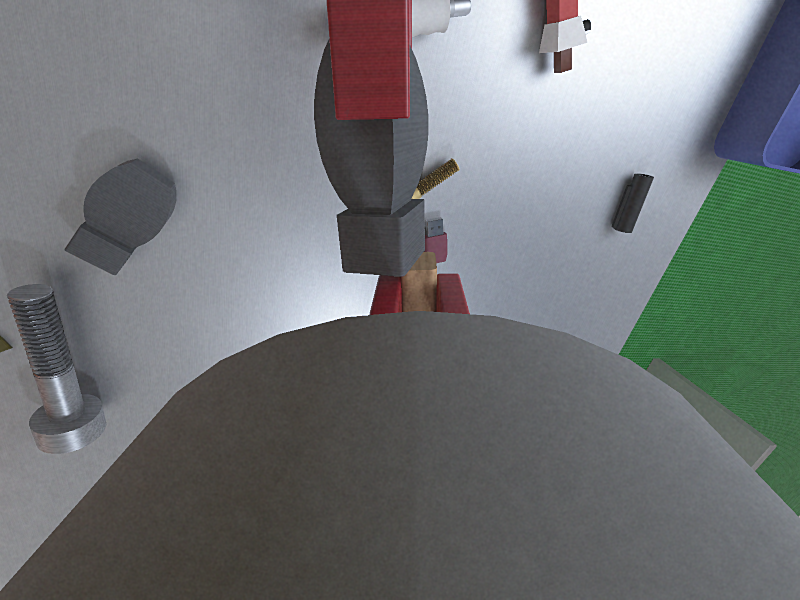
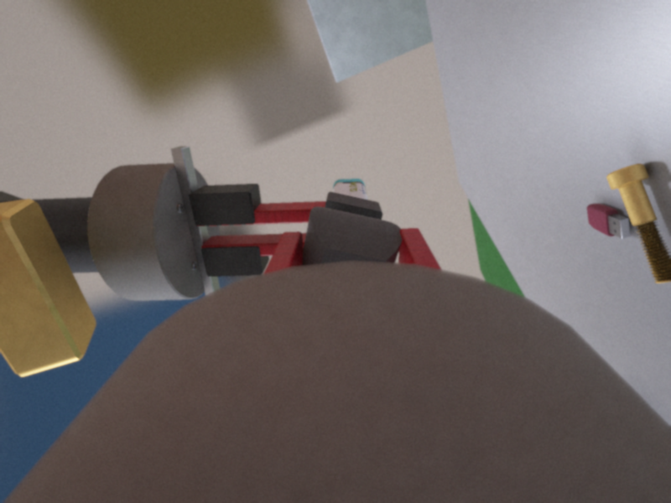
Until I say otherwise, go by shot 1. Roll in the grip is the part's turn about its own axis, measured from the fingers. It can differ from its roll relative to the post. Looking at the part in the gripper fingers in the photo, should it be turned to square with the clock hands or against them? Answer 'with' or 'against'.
against
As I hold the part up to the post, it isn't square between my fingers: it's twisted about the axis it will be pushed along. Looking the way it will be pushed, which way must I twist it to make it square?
Counterclockwise
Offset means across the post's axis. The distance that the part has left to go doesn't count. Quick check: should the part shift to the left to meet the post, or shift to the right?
It should shift to the right.
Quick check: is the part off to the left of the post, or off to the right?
It's off to the left.
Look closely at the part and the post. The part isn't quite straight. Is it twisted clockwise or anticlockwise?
clockwise
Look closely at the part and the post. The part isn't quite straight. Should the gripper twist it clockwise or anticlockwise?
anticlockwise
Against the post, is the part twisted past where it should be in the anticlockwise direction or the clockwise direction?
clockwise
